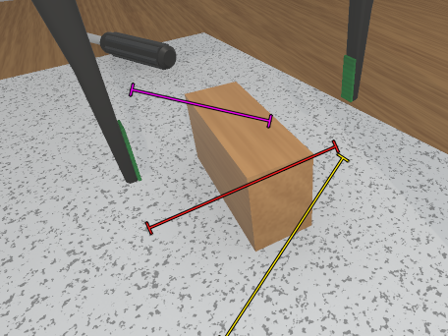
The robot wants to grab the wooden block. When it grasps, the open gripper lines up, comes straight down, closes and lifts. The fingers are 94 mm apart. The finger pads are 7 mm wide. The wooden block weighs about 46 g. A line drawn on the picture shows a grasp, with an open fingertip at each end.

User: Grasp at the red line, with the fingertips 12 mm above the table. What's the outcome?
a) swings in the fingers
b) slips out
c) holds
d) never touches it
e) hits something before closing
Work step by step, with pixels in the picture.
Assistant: Open fingertips: [149, 228] and [335, 146]
Way in: clear.
The fingers overlap it by 27 mm from their tips.
Width at the pads: 26 mm
Once gripped, the pads press on it head-on.
Weight: about 46 g
Center of mass: [244, 155], 11 mm horizontally from the middle of where it's gripped
The pads can hold that.
Answer: c
